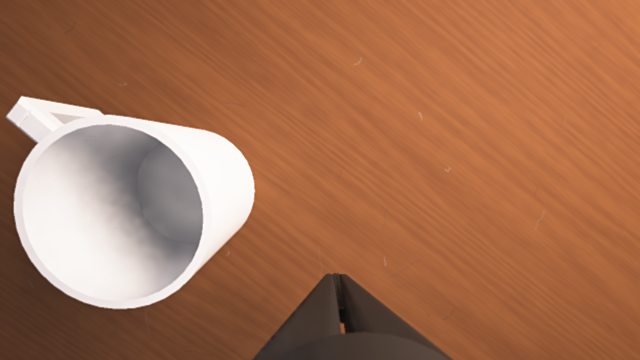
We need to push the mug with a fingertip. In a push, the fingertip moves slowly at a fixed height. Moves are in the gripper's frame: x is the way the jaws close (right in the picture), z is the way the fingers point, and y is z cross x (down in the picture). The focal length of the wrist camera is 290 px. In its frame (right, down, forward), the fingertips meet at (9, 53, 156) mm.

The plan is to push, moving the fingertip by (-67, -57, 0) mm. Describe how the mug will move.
It slides, and turns counterclockwise by about 25° (seen from above).
